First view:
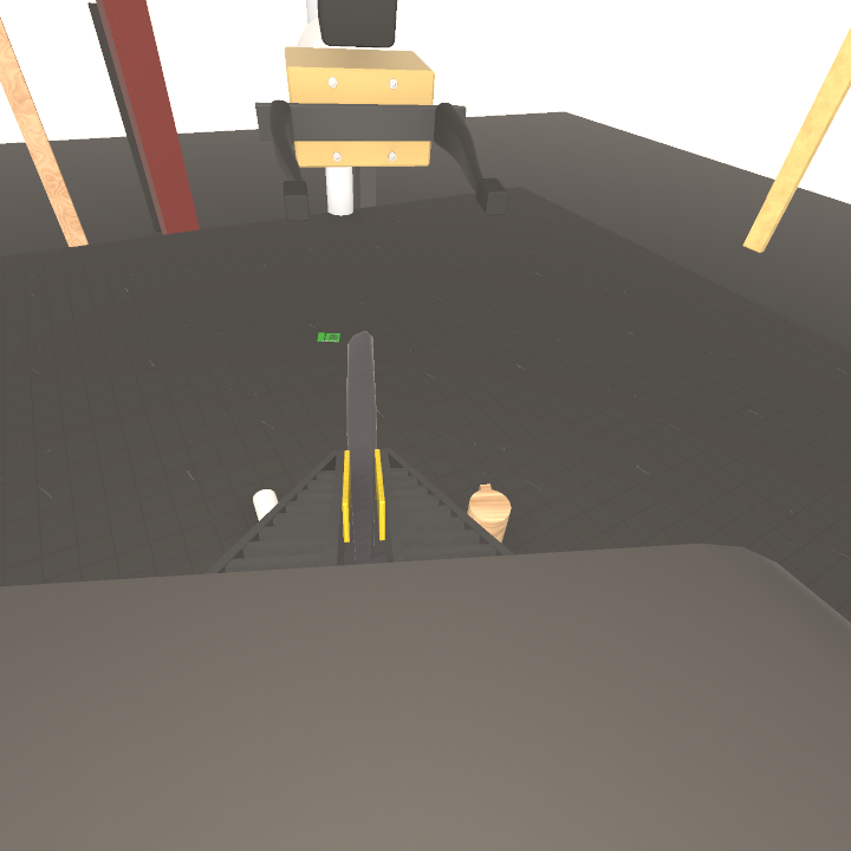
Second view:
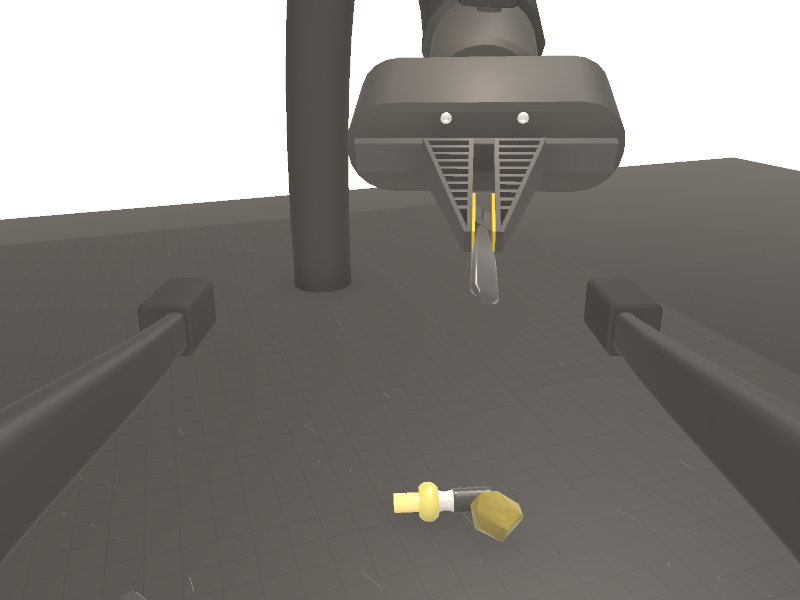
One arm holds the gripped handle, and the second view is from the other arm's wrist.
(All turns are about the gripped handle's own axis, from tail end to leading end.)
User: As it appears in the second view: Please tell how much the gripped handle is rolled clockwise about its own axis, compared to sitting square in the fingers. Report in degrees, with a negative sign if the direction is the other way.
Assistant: 29
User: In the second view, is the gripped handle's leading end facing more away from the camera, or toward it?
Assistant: toward
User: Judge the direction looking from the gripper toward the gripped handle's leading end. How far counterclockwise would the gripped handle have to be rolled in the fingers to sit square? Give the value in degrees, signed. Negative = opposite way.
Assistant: -29
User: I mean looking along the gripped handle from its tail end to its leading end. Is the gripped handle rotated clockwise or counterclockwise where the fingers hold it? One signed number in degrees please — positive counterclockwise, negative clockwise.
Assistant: 29
